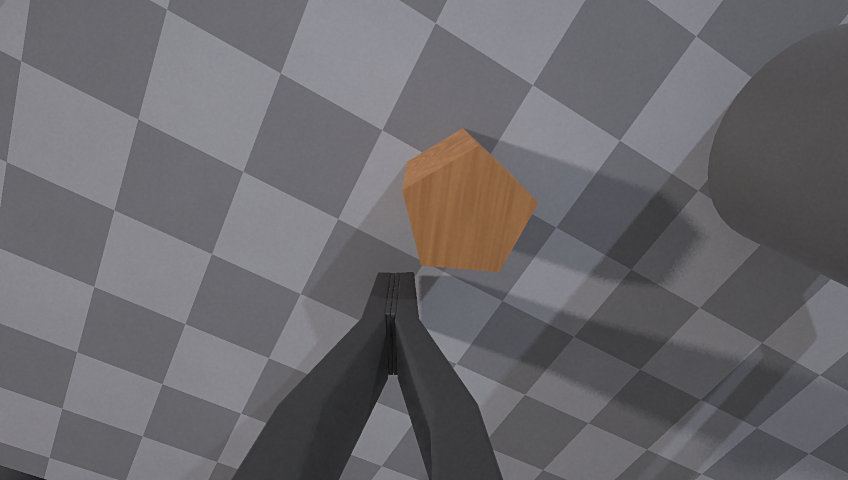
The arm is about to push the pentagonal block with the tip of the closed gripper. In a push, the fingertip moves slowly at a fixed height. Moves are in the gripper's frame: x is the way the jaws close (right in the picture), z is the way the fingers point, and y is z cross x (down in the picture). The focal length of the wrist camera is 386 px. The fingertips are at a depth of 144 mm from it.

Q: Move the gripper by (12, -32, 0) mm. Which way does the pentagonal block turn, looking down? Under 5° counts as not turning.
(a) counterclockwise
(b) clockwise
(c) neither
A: b

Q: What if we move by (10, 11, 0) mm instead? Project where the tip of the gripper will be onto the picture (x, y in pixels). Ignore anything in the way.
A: (424, 325)

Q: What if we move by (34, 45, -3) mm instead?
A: (483, 398)

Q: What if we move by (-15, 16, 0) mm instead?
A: (360, 336)

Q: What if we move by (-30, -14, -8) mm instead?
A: (306, 277)

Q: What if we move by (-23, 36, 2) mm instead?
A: (345, 374)

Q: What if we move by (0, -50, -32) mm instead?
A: (382, 195)
